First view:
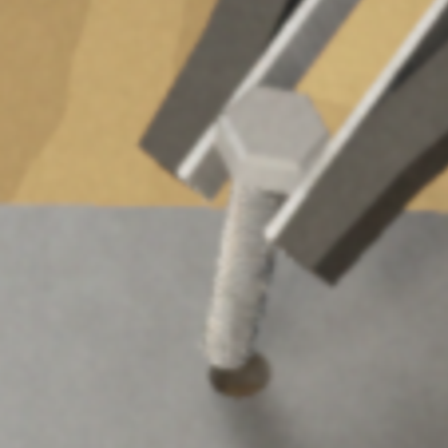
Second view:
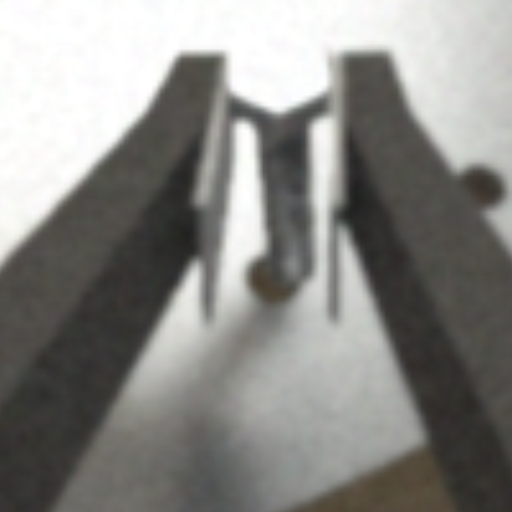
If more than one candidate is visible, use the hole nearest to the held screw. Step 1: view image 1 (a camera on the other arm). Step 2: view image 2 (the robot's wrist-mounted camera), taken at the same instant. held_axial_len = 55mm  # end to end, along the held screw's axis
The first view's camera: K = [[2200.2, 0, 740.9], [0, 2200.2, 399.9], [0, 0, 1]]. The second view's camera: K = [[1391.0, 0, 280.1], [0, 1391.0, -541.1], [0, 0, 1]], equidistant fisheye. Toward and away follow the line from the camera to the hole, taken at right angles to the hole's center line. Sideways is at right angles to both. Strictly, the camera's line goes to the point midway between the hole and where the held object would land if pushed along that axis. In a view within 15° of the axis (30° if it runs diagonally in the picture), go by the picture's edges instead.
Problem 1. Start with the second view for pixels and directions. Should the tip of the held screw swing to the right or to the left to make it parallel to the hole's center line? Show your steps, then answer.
Tip at [292, 266]
50 mm back along its center line: [279, 89]
If it were straight, that would be at [391, 99]
The difference has a component of 101.6 px to the left
At about 8.07 px/mm, that's 101.6 / 8.07 = 12.6 mm
Its top leans asin(12.6 / 50) = 15° that way, so its tip points to the right
Answer: left
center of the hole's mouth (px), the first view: [240, 373]
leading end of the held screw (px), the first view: [227, 345]
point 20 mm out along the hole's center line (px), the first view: [225, 282]
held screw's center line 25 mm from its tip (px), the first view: [247, 253]
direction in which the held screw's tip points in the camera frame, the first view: [-0.30, 0.49, 0.82]
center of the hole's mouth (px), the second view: [272, 278]
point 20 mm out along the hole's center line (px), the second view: [306, 222]
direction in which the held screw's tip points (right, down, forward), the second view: [0.04, 0.86, 0.50]
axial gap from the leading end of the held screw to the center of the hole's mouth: 5.1 mm
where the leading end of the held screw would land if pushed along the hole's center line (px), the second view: [284, 279]
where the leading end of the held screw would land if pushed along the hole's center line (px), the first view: [230, 368]
